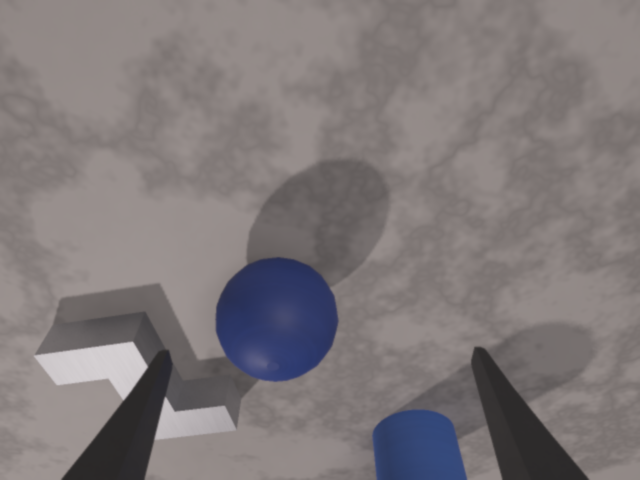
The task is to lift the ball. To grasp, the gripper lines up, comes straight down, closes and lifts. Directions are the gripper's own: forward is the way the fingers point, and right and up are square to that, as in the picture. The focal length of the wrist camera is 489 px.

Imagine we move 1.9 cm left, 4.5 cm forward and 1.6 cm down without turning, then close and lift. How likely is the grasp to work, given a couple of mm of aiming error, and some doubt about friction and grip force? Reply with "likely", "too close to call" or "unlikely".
unlikely

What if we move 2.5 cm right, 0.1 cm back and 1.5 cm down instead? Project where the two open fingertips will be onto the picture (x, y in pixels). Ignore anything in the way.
(267, 392) and (552, 390)

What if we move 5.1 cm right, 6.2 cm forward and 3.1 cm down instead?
(344, 288) and (543, 286)
